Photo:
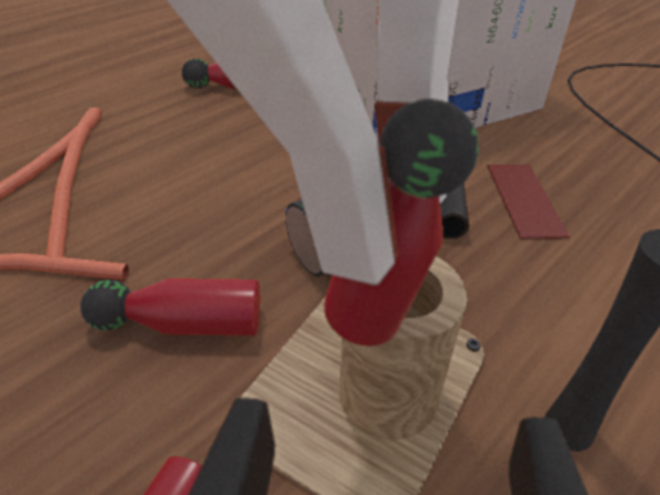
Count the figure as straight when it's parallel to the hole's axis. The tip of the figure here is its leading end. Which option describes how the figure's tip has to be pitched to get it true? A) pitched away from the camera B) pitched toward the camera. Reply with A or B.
B

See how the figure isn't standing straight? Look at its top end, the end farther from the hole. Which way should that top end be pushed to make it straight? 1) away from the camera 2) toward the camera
1

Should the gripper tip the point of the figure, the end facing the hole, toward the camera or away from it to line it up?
Toward the camera

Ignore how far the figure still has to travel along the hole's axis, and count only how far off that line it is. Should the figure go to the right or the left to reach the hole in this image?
The right

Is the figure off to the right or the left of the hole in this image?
The left

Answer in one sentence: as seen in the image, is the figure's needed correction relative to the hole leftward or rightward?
Its needed correction is rightward.

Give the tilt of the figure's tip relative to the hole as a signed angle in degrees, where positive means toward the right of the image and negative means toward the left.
-10.3°

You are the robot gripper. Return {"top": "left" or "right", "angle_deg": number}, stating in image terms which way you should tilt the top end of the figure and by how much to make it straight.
{"top": "left", "angle_deg": 10.3}

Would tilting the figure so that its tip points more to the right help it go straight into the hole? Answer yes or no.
yes

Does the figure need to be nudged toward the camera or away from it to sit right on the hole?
Away from it

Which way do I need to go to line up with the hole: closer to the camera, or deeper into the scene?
Deeper into the scene.
